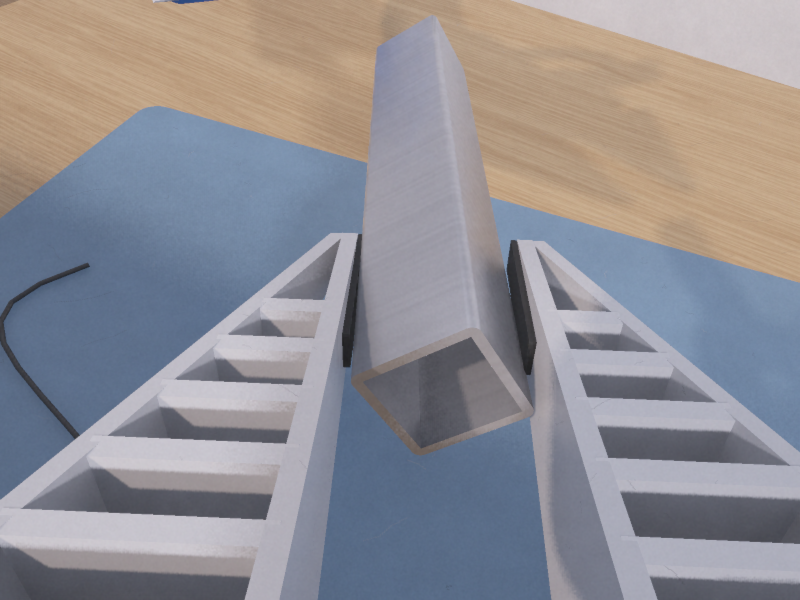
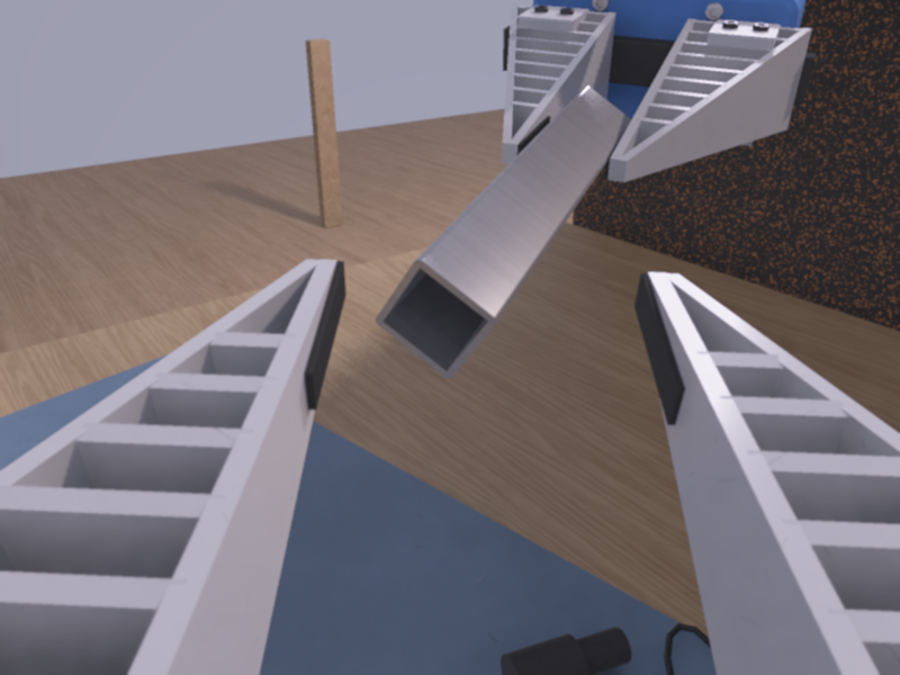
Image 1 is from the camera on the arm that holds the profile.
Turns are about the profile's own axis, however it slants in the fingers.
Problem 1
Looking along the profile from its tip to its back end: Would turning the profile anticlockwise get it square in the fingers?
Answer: Yes
